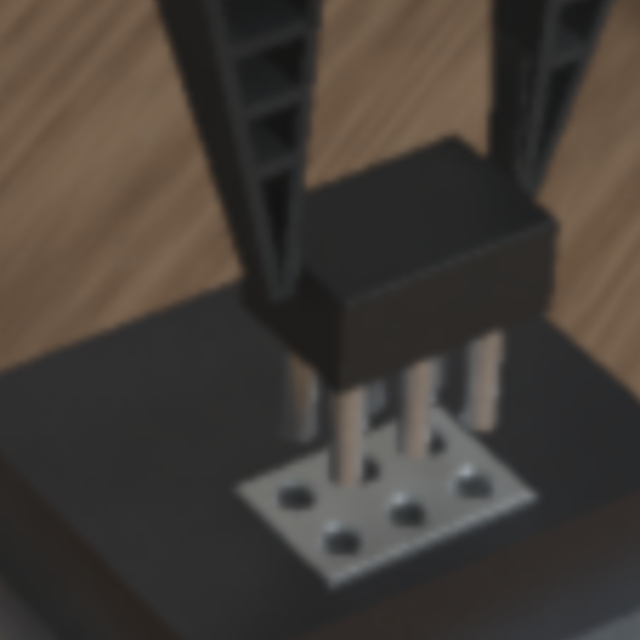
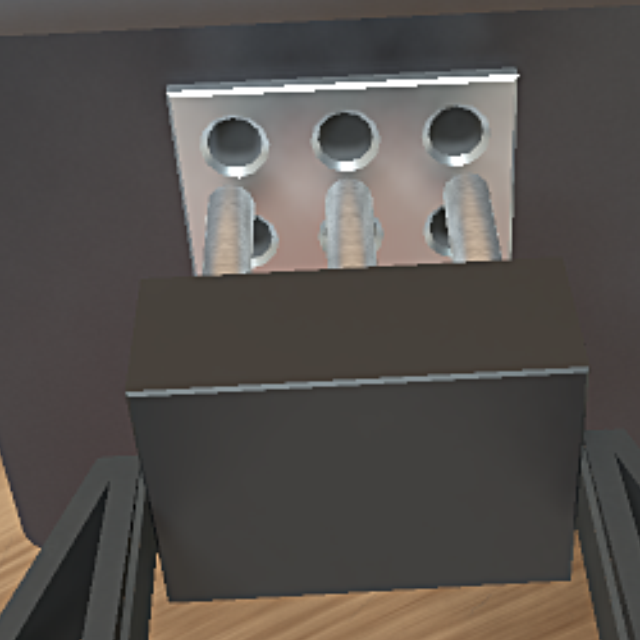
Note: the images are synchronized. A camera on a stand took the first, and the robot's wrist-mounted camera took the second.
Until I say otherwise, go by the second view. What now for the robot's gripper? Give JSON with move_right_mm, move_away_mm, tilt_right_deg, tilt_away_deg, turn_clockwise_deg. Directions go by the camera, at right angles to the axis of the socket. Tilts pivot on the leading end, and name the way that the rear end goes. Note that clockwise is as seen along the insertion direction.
{"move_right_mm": 0.0, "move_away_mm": 0.0, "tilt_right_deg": 0, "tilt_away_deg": 0, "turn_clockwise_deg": 0}
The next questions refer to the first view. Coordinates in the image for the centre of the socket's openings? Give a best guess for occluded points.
(384, 489)
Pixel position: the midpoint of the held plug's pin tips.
(388, 426)
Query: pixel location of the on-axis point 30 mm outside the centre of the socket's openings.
(394, 326)
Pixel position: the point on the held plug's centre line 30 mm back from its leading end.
(398, 259)
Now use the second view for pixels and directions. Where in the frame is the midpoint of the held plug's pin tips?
(351, 248)
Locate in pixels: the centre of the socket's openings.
(348, 189)
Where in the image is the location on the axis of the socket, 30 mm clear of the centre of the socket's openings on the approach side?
(357, 356)
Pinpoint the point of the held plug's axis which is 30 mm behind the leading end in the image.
(361, 437)
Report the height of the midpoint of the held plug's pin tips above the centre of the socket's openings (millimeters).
12 mm
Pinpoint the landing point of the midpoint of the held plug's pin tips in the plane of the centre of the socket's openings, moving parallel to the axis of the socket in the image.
(348, 189)
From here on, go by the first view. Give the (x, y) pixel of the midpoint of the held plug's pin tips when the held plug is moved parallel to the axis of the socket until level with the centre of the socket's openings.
(384, 489)
